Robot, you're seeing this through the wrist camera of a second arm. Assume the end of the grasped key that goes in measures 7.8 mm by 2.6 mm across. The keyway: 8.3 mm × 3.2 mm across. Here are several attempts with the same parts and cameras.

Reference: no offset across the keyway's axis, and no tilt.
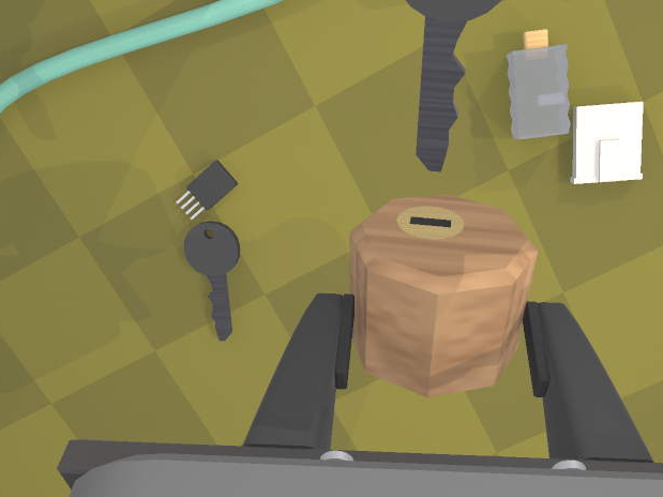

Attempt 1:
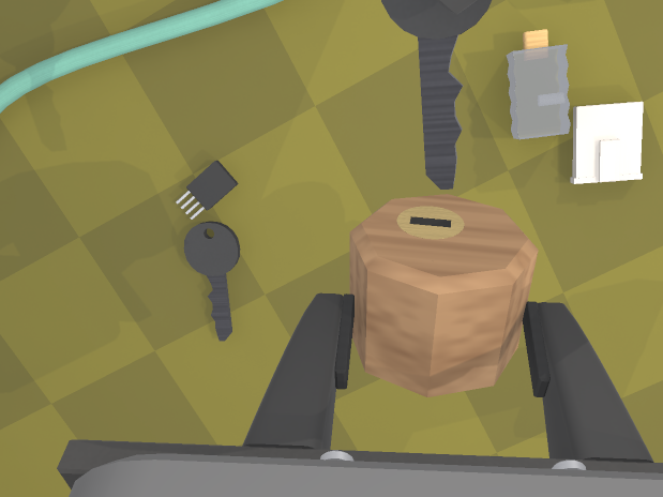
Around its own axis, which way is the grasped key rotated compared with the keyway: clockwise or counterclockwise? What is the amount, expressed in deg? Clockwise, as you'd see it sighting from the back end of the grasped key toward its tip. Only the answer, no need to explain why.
clockwise, 2°
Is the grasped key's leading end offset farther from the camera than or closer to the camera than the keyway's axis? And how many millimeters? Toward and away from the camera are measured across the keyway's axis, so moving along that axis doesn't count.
closer, 0.8 mm
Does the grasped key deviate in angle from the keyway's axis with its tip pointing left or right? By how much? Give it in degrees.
right, 8°
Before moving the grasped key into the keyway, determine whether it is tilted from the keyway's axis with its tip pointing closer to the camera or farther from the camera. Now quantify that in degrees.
closer, 13°
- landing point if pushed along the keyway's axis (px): (443, 225)
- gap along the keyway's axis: 8.2 mm

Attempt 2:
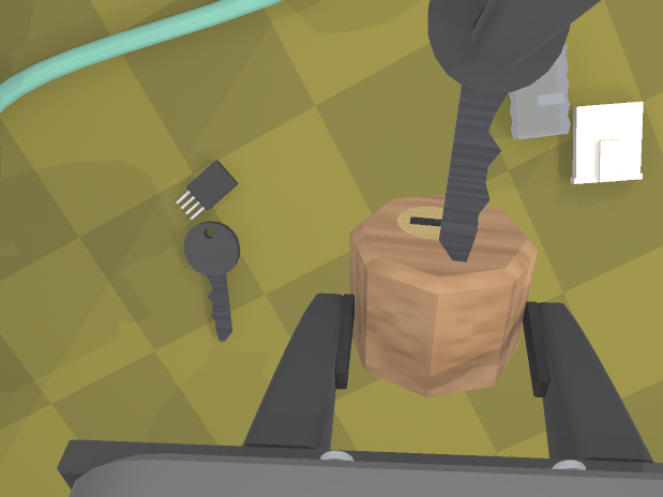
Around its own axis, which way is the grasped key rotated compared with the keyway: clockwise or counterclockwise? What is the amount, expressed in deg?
0°
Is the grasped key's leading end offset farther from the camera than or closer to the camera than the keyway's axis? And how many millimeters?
closer, 23.6 mm
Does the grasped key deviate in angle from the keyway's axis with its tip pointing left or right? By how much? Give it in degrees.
left, 2°
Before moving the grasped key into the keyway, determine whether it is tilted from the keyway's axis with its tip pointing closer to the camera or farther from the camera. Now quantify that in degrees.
closer, 16°
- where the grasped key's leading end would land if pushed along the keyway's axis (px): (455, 290)
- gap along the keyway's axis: 6.3 mm

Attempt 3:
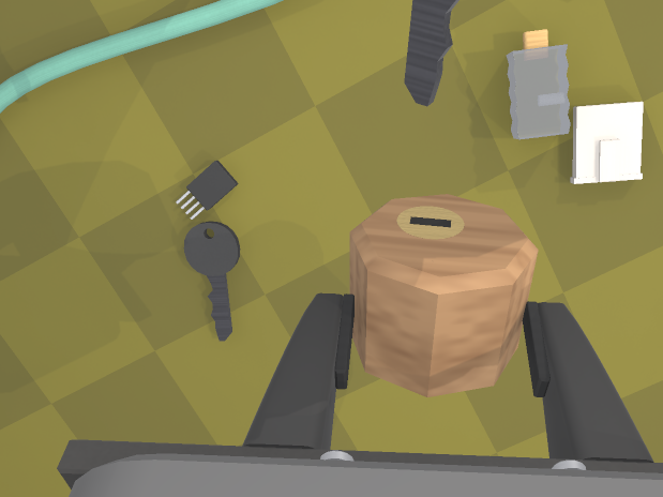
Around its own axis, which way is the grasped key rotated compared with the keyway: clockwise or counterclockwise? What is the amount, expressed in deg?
clockwise, 21°
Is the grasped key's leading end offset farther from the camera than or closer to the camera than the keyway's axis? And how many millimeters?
0.0 mm
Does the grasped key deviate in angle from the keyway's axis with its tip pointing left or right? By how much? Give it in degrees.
left, 3°
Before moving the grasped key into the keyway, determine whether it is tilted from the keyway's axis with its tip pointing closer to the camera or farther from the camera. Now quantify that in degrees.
farther, 5°
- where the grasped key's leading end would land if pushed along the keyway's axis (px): (416, 220)
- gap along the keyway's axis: 24.2 mm

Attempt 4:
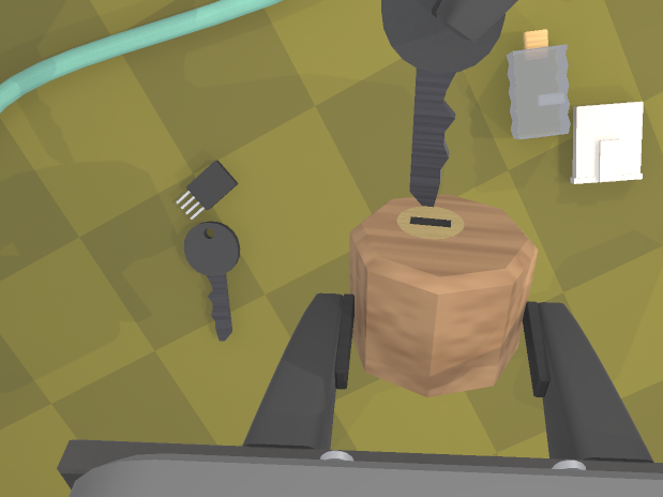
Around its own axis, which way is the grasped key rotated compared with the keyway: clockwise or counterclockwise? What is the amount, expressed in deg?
clockwise, 1°
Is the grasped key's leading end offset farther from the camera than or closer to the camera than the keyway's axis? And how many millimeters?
farther, 2.0 mm
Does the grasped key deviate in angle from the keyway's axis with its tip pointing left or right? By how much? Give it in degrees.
0°
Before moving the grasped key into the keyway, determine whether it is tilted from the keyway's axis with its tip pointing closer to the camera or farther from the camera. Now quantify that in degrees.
farther, 2°
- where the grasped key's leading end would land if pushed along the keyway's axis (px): (427, 217)
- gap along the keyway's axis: 3.2 mm

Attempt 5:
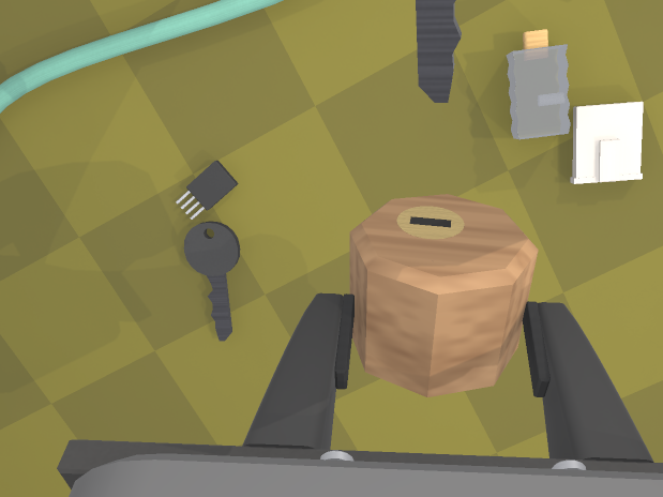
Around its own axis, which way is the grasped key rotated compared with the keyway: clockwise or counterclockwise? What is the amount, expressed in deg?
clockwise, 2°
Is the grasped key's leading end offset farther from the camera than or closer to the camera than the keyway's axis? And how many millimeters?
closer, 3.5 mm
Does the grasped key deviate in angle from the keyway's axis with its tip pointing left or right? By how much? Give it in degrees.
right, 5°
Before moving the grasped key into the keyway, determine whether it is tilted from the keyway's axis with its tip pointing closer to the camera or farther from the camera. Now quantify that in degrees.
farther, 5°
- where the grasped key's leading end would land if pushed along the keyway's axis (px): (430, 230)
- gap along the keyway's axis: 26.1 mm

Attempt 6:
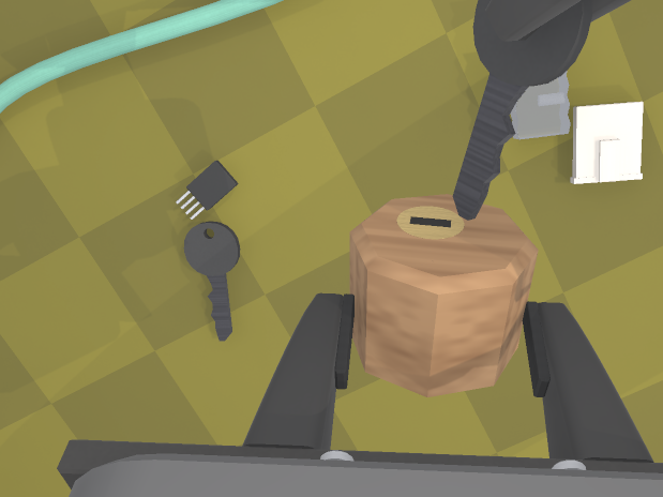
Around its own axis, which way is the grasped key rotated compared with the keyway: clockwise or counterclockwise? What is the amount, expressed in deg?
clockwise, 37°
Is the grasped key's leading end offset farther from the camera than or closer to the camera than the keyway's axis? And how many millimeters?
closer, 0.3 mm
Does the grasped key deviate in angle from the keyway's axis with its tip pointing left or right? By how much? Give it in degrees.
left, 10°
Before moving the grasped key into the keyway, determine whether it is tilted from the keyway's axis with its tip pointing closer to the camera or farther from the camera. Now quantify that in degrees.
closer, 6°
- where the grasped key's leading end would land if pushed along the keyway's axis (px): (465, 226)
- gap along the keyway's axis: 2.1 mm

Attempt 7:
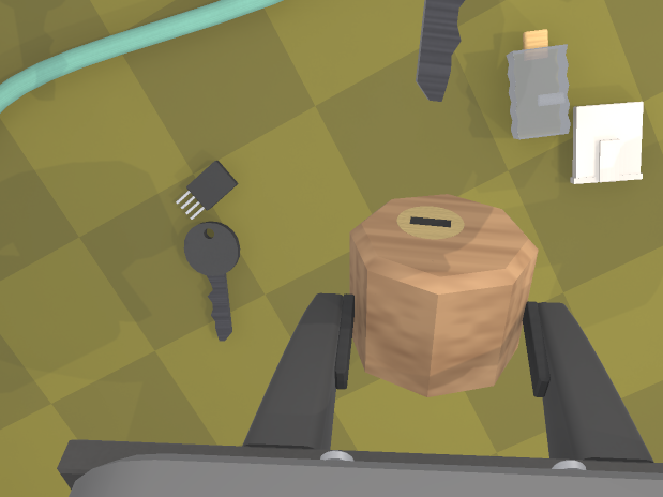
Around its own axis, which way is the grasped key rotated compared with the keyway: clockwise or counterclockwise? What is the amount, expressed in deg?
counterclockwise, 10°
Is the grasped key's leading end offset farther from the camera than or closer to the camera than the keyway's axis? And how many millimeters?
farther, 5.1 mm
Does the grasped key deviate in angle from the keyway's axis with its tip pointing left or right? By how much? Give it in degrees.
left, 2°
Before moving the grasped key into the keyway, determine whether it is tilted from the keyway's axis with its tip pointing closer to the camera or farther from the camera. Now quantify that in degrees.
closer, 15°
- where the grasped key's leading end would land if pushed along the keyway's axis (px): (425, 209)
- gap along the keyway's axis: 23.0 mm
